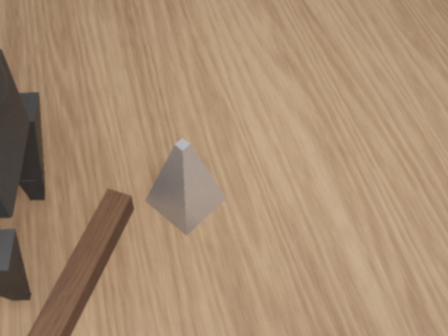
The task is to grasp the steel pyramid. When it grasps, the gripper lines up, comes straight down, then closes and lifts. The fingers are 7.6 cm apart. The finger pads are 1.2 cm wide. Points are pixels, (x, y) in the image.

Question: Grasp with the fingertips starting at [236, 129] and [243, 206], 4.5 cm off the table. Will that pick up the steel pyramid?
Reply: No.
